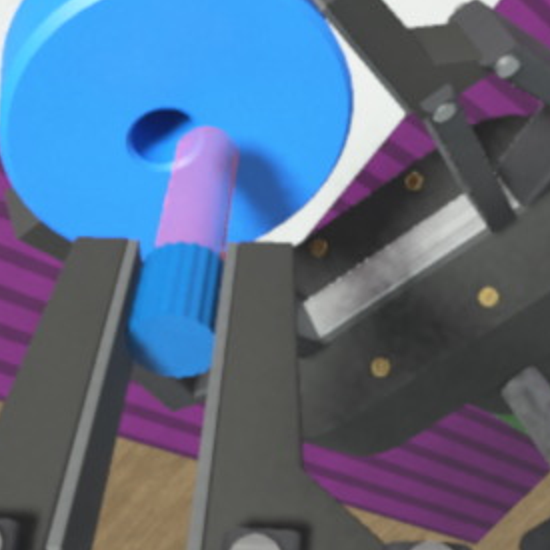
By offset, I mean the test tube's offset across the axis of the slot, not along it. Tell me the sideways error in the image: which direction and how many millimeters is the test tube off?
Right, 6 mm
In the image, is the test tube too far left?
No
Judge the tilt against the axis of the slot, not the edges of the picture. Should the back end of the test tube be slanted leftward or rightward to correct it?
It should be slanted rightward.
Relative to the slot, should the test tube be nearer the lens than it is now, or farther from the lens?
Farther
